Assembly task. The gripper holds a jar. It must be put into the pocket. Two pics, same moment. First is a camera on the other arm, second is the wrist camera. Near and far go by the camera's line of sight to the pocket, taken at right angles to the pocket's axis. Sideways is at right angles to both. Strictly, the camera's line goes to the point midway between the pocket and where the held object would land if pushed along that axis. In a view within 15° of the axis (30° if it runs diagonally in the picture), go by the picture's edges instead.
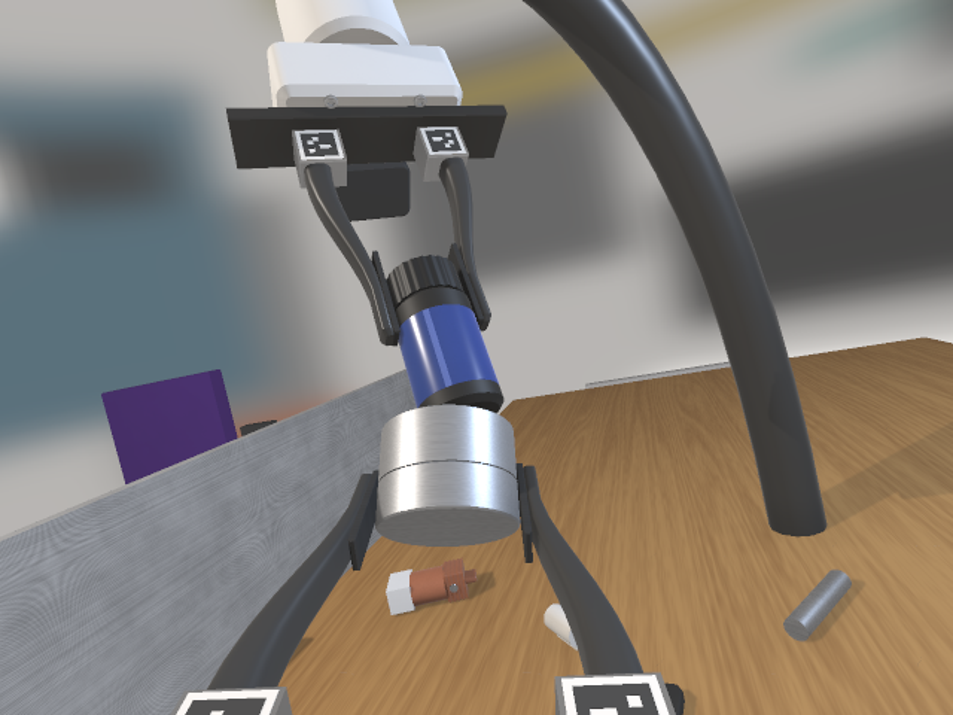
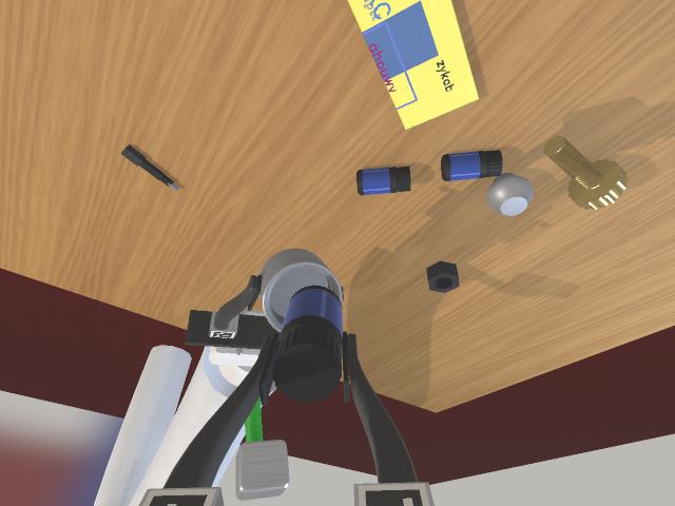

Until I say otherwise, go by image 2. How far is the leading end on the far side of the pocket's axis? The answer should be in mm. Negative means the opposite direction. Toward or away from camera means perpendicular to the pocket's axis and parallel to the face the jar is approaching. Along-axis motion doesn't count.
5
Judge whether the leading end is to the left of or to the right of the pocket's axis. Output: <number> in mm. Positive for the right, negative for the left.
3
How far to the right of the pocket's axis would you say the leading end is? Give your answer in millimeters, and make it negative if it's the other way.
3
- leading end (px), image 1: (465, 418)
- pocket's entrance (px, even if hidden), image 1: (447, 434)
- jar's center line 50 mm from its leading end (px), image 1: (423, 285)
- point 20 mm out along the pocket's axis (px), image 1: (447, 377)
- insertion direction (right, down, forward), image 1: [0.03, 0.85, -0.53]
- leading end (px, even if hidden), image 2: (315, 308)
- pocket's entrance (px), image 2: (303, 300)
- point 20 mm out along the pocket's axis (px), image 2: (312, 316)
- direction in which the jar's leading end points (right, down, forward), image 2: [0.01, -0.31, 0.95]
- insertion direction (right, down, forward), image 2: [-0.27, -0.24, 0.93]
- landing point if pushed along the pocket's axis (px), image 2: (313, 305)
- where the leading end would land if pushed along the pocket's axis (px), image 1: (465, 430)
